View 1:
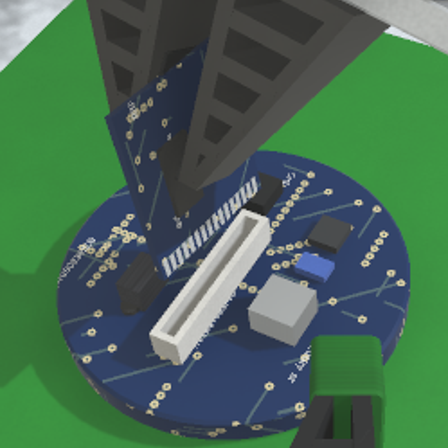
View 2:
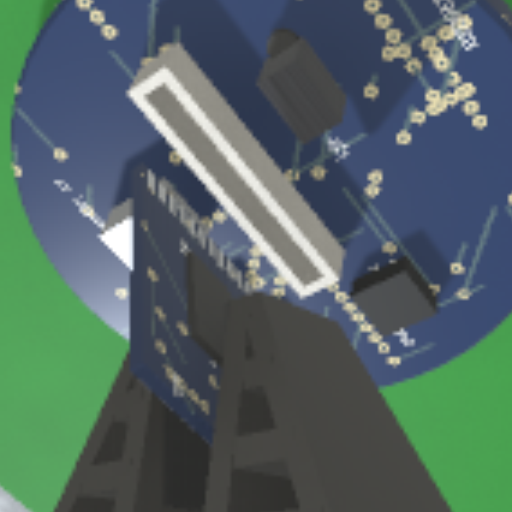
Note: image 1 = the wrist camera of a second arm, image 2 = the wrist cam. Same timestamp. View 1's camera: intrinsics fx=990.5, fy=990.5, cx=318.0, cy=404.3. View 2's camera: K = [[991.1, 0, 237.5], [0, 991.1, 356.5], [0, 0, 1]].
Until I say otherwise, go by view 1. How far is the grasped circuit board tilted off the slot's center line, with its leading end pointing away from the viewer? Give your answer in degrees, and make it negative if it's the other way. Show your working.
If it were straight, the grasped circuit board would be seen about 43° from end-on
It's seen about 57° from end-on
Its rear end leans 57 - 43 = 14° away from the viewer, so its leading end points toward the viewer
Final answer: -14

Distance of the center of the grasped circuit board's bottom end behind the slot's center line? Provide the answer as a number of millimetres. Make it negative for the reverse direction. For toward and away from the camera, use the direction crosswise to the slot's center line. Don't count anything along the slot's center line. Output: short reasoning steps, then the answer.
View 1: leading end at (212, 232), slot at (211, 273)
View 2: leading end at (220, 257), slot at (239, 191)
Let g be the gap along the axis, d the offset away from view 1's camera, and s the offset to the right in view 1
s ≈ 1.9 mm
In view 1 it looks 8.2 mm out along the axis: 0.65 g + 0.76 d - 0.01 s = 8.2
In view 2 it looks 0.2 mm across the axis (right is positive): 1.0 d + 0.04 s = 0.2
Solving: g = 12.5 mm, d = 0.1 mm
Final answer: +0.1

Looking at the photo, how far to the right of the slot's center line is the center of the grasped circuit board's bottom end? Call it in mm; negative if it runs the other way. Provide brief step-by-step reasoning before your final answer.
Leading end at (212, 232), slot at (211, 273)
Gap along the axis ≈ 12.4 mm
Pushed straight in, it lands at (219, 271)
Its miss has a component of 9.1 px to the right
Scale that way ≈ 4.68 px/mm
Offset = 9.1 / 4.68 = 1.9 mm
Final answer: +1.9

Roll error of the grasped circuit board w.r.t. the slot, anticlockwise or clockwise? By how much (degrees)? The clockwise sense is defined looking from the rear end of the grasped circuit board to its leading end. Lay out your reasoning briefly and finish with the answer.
Across its leading end, its midline runs from (162, 280) to (258, 188)
Matched to the slot, that would run from (165, 281) to (254, 187)
So it's rolled about 3° clockwise
Final answer: 3 degrees clockwise

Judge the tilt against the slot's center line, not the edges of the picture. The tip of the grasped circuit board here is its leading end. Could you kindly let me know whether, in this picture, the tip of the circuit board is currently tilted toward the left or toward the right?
The tip is tilted toward the right.

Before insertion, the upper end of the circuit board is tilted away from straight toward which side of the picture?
Left
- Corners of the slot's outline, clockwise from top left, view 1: (245, 215), (259, 220), (174, 337), (159, 330)
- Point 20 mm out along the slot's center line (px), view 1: (197, 208)
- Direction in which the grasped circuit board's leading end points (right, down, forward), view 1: [0.15, 0.70, 0.70]
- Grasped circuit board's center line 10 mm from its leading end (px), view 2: (225, 306)
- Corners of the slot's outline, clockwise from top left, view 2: (143, 96), (164, 82), (324, 276), (304, 286)
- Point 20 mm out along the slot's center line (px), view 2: (210, 282)
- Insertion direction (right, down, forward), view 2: [0.17, -0.67, 0.72]
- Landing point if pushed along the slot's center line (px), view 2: (237, 203)
